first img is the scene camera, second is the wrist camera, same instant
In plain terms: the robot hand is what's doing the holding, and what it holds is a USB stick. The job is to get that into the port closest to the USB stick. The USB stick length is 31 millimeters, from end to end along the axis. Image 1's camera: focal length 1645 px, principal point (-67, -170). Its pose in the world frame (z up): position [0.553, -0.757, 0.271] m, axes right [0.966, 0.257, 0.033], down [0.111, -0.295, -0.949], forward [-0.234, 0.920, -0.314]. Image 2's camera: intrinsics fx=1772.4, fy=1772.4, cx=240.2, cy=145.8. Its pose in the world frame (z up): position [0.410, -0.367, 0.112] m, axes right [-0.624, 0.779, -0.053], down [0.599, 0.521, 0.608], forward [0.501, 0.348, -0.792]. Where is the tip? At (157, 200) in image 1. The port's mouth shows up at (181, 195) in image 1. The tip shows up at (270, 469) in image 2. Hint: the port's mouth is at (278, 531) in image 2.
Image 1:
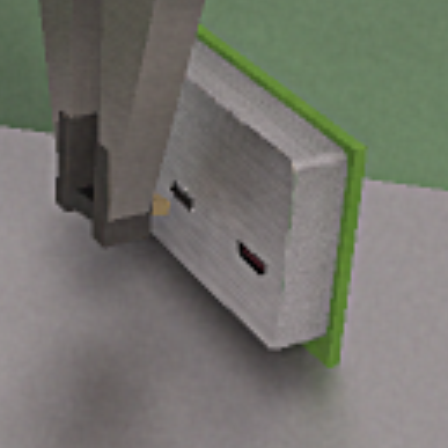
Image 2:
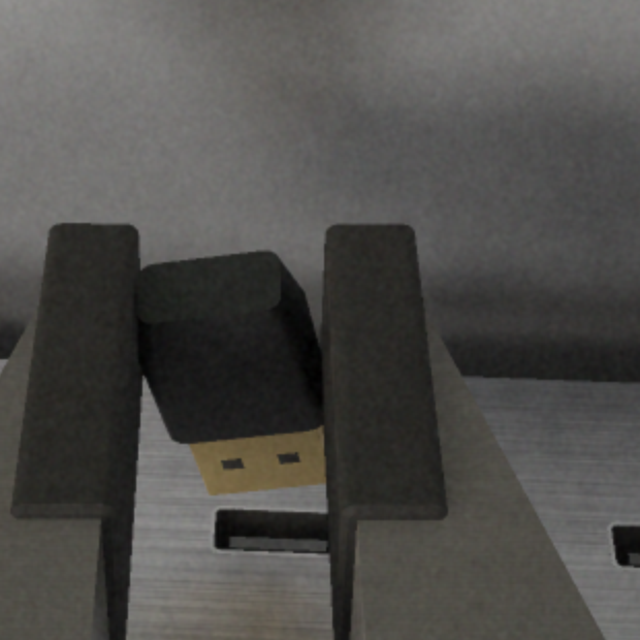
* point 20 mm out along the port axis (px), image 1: (127, 206)
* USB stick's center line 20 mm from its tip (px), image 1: (110, 204)
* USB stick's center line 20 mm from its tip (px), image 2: (232, 357)
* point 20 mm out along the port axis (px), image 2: (281, 388)
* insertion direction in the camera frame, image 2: [0.00, 0.79, 0.61]
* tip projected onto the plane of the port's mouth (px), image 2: (269, 536)
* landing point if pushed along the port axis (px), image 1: (183, 194)
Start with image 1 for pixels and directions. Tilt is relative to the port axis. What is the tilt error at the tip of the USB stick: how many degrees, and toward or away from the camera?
15.6° away from the camera
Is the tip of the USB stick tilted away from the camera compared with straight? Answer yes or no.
yes
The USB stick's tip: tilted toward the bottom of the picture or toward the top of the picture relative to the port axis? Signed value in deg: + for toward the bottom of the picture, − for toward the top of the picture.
5.3
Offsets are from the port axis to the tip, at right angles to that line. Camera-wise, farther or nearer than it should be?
Nearer
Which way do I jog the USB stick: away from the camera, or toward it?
away
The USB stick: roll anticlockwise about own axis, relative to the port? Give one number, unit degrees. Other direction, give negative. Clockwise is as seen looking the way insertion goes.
2.9
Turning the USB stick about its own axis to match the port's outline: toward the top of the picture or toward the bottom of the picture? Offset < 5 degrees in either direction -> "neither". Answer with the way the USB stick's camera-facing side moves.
neither
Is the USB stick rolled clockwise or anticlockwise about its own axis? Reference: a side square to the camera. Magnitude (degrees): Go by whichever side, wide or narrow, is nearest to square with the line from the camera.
Can't tell exactly from this view: probably between 43.0 degrees clockwise and 1.0 degrees clockwise. A closer look or another angle would help.
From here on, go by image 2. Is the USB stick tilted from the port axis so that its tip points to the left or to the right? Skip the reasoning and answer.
right
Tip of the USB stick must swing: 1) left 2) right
1
